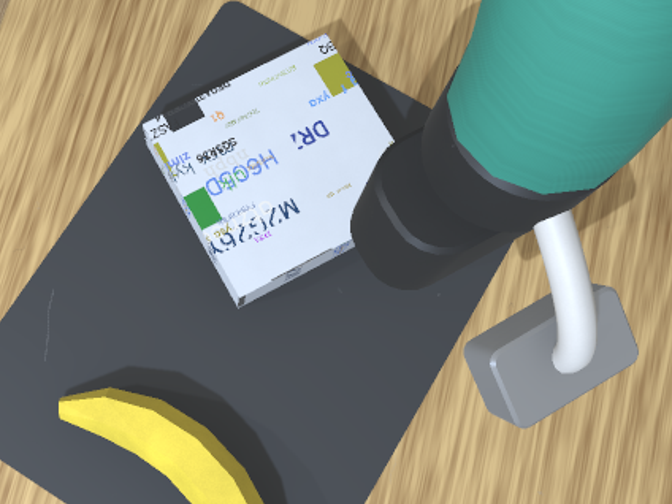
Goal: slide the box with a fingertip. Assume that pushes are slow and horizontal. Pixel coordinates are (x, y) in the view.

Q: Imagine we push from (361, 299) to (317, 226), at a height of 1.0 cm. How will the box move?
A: It slides along with almost no turn.
